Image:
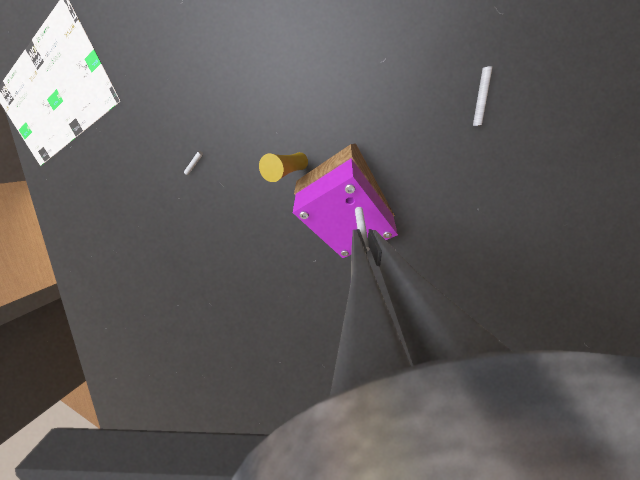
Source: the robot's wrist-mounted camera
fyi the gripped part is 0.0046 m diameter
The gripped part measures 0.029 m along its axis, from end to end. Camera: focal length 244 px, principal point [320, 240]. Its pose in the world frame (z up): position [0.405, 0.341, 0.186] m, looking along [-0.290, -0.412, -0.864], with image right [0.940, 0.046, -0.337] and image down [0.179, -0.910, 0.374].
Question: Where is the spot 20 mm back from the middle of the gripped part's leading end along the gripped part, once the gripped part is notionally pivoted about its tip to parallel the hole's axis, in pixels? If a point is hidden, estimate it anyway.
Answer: [361, 234]
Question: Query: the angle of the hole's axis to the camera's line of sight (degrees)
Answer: 39.0°
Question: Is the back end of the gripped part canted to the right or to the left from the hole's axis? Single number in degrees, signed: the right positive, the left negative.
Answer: +2.4
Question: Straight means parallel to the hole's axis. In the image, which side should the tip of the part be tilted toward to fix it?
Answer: Right
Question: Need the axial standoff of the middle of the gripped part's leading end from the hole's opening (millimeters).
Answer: 10 mm
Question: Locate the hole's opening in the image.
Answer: [350, 201]
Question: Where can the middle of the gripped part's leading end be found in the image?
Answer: [358, 209]
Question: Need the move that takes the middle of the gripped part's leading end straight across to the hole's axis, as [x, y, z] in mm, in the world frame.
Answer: [-4.4, -1.9, 0.6]
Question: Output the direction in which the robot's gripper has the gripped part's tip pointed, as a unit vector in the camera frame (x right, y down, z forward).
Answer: [-0.01, -0.77, 0.63]
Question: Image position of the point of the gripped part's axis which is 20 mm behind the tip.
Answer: [363, 236]
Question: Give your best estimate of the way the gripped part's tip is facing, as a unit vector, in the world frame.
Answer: [-0.33, 0.44, -0.83]
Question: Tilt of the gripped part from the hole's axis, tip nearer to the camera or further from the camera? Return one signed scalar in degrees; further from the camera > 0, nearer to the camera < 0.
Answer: -3.3
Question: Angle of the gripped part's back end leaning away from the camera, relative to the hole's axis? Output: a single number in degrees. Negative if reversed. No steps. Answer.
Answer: +3.3
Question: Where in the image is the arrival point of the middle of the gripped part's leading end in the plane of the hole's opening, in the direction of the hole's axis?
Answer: [357, 198]
